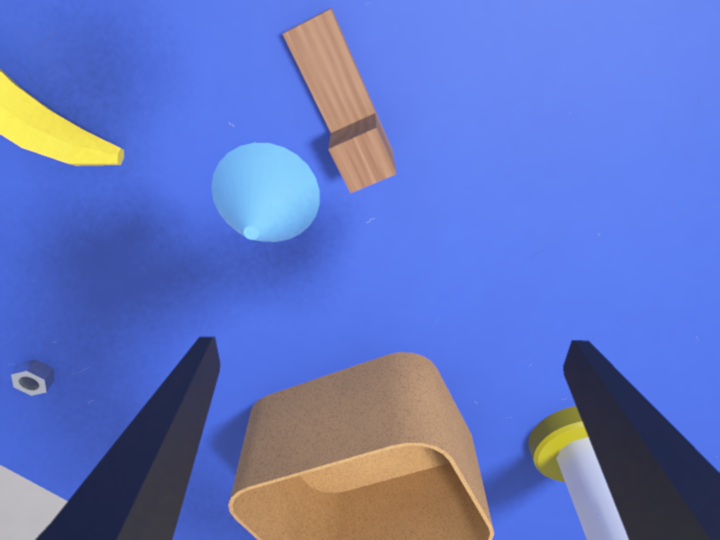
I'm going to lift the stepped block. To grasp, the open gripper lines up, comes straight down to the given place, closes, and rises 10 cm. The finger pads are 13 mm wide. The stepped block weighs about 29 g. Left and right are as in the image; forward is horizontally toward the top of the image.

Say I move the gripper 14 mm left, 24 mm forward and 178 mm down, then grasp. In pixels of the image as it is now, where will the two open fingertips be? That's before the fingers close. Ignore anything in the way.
(264, 100) and (440, 102)

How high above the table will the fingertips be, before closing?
15 mm

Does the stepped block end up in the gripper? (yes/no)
no

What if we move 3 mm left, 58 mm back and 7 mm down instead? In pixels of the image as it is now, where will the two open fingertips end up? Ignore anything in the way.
(239, 457) and (512, 459)

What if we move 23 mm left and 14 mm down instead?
(153, 320) and (475, 323)

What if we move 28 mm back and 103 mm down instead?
(278, 249) and (479, 251)
